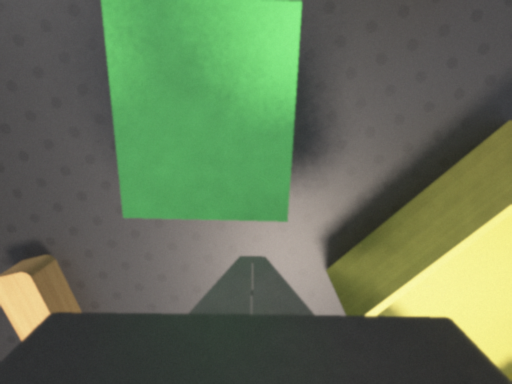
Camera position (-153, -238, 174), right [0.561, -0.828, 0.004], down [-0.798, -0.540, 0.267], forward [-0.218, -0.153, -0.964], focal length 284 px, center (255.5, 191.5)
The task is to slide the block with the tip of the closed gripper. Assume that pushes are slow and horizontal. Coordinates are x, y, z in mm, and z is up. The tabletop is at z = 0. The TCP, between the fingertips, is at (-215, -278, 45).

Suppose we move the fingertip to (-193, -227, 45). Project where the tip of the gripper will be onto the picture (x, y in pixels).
(187, 173)

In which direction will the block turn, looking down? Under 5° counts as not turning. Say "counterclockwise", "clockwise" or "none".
clockwise
